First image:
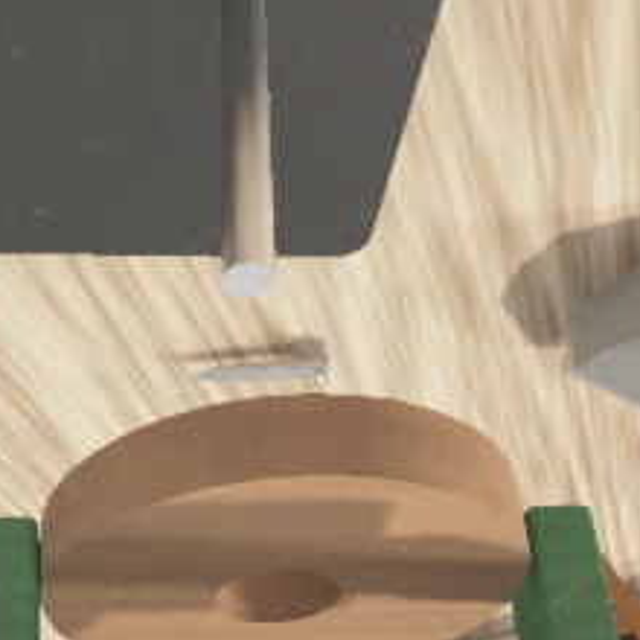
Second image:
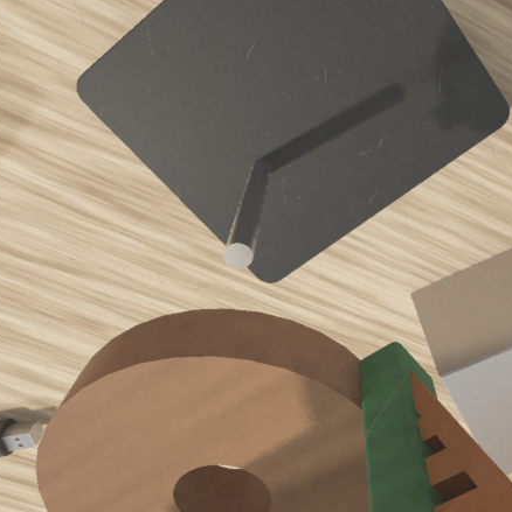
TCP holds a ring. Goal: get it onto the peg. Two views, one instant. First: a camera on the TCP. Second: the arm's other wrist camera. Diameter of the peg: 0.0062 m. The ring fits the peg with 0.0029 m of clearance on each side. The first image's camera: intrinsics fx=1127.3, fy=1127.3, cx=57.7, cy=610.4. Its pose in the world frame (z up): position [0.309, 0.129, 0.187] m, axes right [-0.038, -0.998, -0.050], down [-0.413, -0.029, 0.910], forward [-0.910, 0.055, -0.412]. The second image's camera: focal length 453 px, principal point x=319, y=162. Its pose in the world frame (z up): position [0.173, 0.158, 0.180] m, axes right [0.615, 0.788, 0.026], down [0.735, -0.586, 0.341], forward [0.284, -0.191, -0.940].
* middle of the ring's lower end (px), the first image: x=270, y=525
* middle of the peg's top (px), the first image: x=248, y=280
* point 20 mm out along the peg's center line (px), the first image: x=252, y=423
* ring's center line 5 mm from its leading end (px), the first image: x=274, y=571
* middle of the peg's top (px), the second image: x=238, y=256
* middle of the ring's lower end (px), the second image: x=234, y=439
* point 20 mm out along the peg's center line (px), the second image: x=221, y=319
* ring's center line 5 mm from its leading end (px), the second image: x=227, y=475
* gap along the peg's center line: 37 mm
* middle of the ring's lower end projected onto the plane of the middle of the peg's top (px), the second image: x=260, y=281
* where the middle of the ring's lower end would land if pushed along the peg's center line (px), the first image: x=261, y=233
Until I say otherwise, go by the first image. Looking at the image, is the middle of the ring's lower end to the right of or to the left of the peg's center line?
right
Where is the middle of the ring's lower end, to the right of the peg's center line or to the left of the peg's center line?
right
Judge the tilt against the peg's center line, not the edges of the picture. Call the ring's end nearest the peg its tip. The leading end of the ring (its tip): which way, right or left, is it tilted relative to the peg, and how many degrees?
Left, 3°
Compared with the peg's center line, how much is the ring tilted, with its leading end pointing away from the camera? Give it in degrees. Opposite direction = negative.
-1
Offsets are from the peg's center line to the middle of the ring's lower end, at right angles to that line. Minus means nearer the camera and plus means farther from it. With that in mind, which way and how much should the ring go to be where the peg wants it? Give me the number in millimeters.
+8 mm
